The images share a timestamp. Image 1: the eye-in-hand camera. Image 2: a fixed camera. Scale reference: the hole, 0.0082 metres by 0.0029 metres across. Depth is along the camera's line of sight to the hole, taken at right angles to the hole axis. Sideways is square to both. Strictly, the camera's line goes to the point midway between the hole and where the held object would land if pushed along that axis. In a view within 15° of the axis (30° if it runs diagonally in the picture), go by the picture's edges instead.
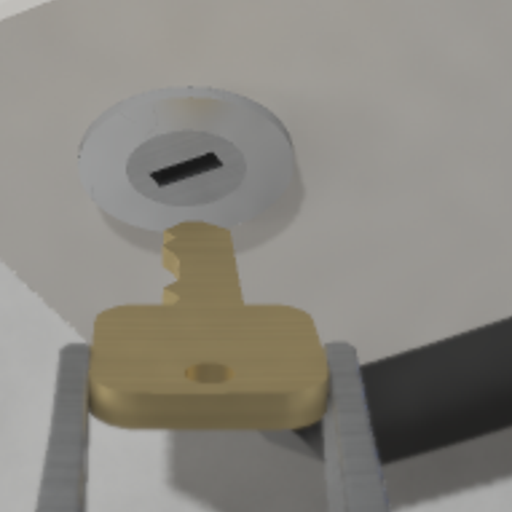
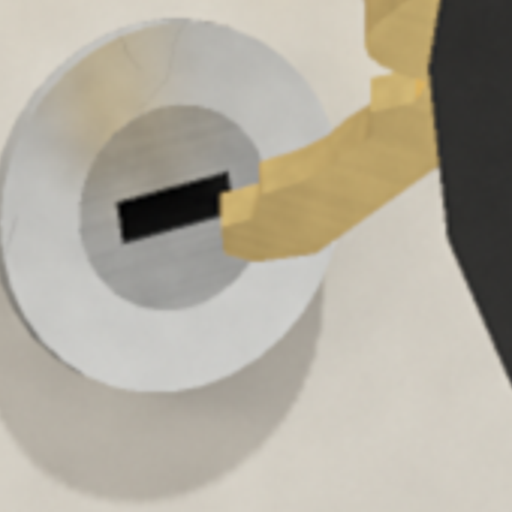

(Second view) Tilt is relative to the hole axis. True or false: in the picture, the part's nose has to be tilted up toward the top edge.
True

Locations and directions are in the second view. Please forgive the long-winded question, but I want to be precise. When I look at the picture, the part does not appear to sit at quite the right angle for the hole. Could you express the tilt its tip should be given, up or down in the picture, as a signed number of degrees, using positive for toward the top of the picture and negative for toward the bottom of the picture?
+34°

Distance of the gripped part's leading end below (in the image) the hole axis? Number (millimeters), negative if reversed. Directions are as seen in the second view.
0.5

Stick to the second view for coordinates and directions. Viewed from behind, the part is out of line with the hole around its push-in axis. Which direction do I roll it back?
Counterclockwise

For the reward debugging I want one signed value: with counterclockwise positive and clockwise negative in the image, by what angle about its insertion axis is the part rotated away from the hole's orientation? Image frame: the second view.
-29°

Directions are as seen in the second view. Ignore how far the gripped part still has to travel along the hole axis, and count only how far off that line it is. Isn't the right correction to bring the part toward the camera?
Yes

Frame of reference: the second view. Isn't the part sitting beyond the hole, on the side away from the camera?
Yes
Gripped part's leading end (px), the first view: (193, 231)
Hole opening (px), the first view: (186, 169)
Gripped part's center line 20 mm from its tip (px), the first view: (200, 297)
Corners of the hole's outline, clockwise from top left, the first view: (148, 173), (212, 151), (224, 165), (160, 187)
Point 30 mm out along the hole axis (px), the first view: (189, 395)
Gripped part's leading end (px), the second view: (239, 242)
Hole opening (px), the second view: (175, 207)
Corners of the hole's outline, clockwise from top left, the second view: (115, 201), (228, 170), (234, 213), (122, 245)
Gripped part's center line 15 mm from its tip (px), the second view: (370, 145)
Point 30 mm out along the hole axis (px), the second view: (392, 292)
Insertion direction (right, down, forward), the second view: [-0.53, -0.09, 0.84]
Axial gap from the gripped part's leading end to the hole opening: 8.5 mm
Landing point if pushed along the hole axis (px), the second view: (181, 219)
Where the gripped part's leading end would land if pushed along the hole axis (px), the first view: (192, 172)
